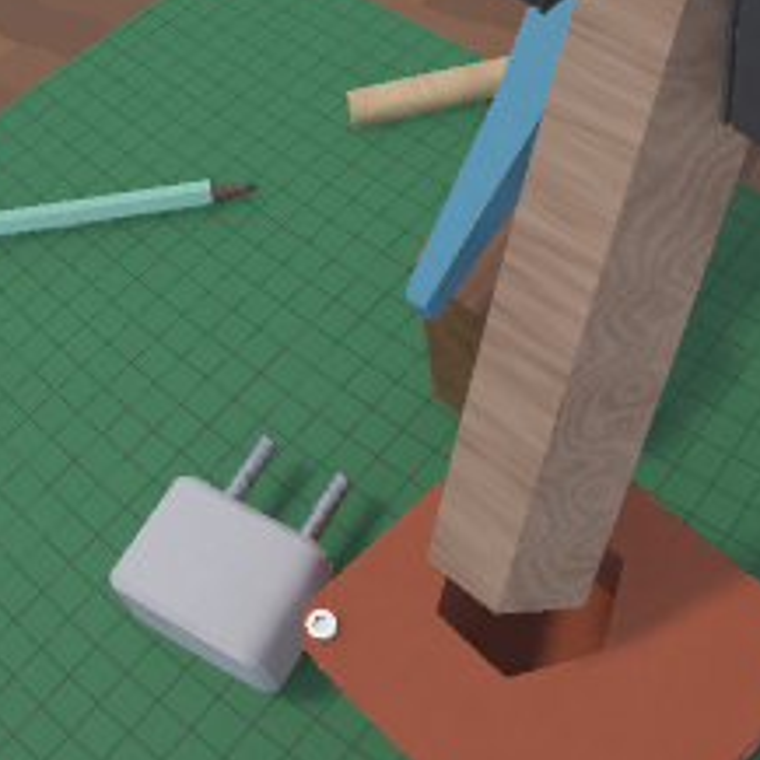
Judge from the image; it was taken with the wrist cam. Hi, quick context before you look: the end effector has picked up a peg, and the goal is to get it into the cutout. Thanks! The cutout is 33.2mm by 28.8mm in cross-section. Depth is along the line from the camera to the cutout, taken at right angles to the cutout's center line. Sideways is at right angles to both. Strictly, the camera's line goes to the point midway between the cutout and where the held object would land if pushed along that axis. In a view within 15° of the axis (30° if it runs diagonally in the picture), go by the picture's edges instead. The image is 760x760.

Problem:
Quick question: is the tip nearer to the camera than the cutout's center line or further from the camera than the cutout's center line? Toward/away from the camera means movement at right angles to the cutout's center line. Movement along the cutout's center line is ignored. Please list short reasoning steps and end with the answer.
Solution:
Tip at [514, 554], cutout at [530, 587]
Gap along the axis ≈ 15.5 mm
Pushed straight in, it lands at [524, 582]
Its miss has a component of 6.3 px further from the camera
Scale that way ≈ 5.57 px/mm
Offset = 6.3 / 5.57 = 1.1 mm
Answer: Further
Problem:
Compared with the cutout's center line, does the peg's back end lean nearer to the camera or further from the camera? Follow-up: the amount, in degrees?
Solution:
Further, 23°
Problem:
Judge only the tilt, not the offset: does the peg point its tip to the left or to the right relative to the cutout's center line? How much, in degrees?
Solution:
Left, 27°
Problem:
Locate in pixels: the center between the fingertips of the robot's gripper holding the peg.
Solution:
[675, 25]
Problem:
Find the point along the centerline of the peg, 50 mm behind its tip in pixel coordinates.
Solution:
[596, 284]
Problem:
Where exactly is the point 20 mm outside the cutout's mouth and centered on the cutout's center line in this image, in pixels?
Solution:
[516, 550]
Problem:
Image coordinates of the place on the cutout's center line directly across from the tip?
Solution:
[519, 559]
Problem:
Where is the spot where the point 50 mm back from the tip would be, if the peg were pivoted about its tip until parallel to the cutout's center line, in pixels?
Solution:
[465, 420]
